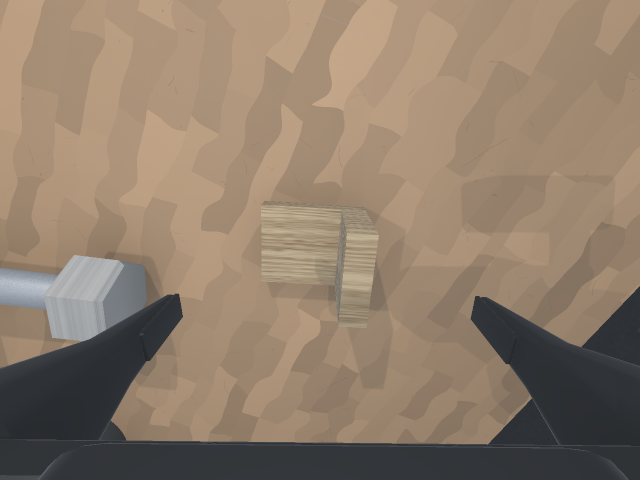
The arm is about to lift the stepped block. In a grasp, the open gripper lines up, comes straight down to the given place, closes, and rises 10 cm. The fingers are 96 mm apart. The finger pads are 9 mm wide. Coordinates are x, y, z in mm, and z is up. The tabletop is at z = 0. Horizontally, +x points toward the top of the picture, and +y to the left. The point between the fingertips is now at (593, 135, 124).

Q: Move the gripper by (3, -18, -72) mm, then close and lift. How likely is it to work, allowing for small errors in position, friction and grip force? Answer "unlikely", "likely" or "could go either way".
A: likely

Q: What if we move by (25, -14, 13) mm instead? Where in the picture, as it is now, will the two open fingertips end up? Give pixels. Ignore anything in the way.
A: (196, 249) and (565, 252)

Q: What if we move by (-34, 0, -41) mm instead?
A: (227, 320) and (422, 321)
